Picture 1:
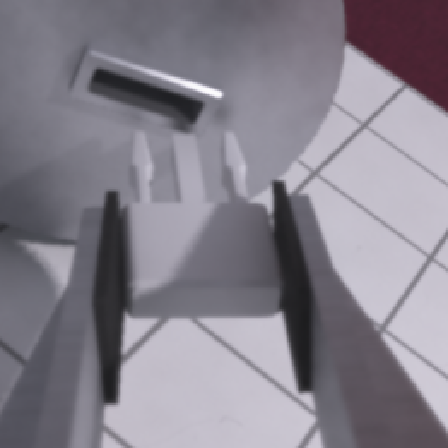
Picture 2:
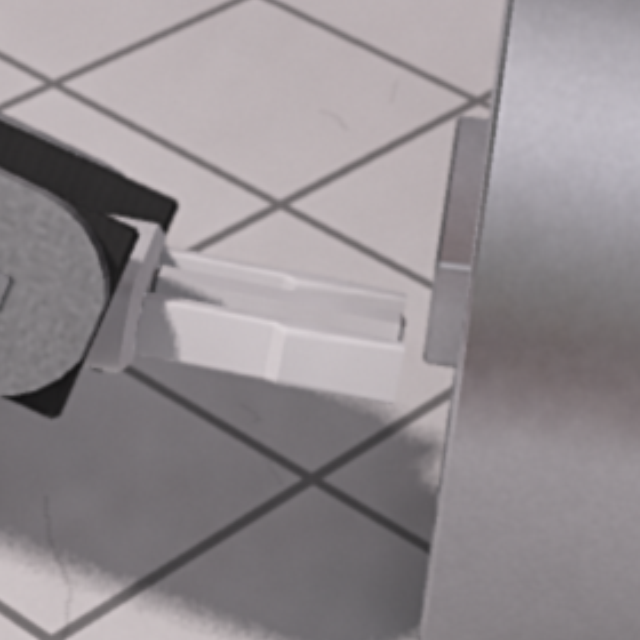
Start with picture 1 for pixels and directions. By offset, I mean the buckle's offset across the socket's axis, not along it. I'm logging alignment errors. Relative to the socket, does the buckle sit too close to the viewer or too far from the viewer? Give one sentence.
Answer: It sits too far from the viewer.

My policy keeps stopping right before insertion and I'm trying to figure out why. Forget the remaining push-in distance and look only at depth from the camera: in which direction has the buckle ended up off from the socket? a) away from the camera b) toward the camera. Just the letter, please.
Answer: a

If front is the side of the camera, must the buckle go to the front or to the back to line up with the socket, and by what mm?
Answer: To the front, 10 mm.

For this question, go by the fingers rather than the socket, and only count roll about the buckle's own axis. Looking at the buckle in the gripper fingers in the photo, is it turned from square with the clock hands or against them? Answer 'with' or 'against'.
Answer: with

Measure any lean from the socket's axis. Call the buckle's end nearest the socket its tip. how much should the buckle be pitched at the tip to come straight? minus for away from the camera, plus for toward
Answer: +4°

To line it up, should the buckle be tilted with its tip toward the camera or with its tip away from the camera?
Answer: Tilt it 4° with its tip toward the camera.

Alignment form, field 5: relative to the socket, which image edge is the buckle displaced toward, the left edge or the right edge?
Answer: Right edge

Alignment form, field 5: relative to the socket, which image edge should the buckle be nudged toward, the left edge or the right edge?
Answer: Left edge

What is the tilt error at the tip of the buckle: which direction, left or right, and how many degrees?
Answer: Left, 3°

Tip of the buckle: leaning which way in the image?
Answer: Left

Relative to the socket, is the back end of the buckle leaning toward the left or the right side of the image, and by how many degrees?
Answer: Toward the right side, 3 degrees

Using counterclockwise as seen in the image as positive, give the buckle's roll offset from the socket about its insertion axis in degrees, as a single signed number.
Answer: 19

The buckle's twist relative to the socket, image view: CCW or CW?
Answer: CCW

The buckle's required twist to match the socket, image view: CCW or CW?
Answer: CW
